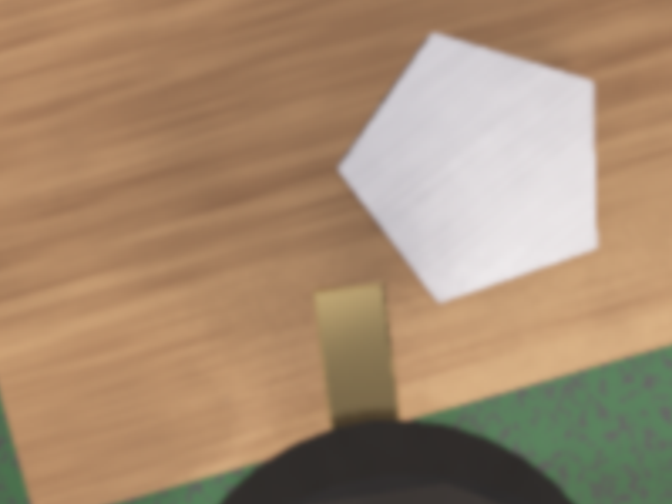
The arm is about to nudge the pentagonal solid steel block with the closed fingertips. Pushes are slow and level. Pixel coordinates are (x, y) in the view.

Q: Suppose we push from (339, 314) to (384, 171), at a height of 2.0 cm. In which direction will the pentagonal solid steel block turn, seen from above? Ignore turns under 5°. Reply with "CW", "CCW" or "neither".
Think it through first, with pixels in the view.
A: In the view, it goes mostly up.
The center of mass is at (474, 164).
The push's line passes left of the center of mass.
Pushing up, left of the center of mass, turns it clockwise.
Answer: CW
